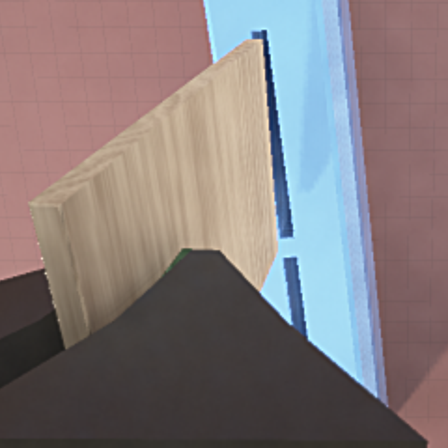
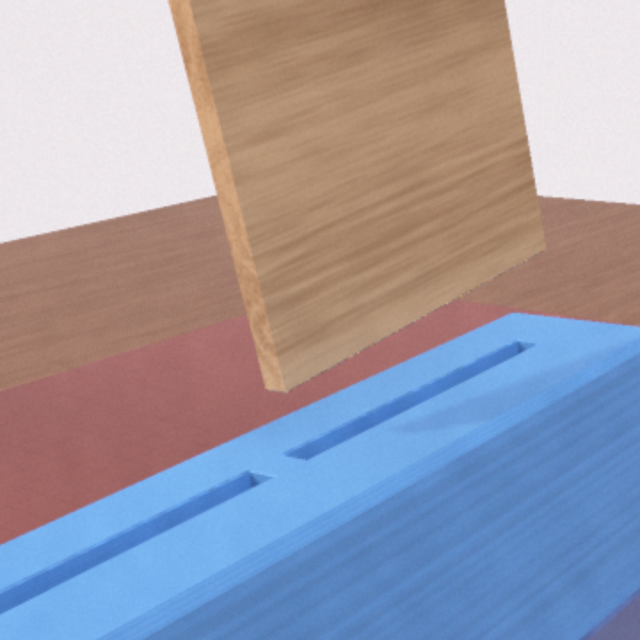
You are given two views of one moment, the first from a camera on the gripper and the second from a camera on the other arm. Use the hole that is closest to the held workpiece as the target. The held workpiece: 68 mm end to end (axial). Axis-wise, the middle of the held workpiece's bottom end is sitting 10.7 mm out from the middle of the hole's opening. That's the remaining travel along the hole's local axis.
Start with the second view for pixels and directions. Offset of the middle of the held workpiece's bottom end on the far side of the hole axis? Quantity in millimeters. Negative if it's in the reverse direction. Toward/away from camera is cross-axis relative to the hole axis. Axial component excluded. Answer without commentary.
0.0

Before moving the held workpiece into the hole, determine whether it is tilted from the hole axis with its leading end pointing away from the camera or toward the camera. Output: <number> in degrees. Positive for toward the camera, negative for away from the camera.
-3

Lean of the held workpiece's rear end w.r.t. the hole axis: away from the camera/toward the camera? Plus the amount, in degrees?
Toward, 3°

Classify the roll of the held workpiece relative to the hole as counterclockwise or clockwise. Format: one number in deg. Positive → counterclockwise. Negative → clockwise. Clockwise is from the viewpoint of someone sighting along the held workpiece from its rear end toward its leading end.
-5

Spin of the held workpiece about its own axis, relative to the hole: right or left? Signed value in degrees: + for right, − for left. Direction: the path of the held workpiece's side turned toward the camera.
-5
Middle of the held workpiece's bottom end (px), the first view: (264, 152)
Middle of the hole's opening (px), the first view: (273, 138)
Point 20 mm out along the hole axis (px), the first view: (254, 166)
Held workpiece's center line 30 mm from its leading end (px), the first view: (216, 224)
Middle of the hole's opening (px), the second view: (424, 392)
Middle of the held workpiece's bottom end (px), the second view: (419, 313)
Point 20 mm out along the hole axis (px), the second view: (415, 242)
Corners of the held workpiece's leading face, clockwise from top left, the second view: (266, 391), (527, 249), (546, 249), (286, 393)
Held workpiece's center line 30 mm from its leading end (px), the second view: (372, 80)
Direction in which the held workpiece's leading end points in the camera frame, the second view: [0.17, 0.91, 0.37]
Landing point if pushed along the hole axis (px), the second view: (424, 392)
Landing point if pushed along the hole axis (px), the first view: (273, 138)
